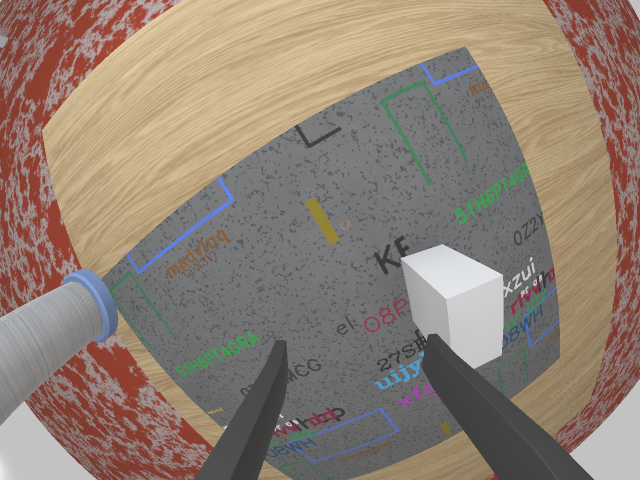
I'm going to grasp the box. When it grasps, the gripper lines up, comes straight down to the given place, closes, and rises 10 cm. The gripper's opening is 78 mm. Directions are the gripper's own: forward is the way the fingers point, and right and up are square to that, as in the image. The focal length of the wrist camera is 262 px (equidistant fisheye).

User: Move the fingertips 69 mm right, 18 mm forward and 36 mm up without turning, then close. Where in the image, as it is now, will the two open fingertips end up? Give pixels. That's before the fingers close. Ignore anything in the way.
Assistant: [407, 283] and [508, 276]

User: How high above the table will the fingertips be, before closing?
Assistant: 76 mm

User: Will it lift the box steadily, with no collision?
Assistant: Yes
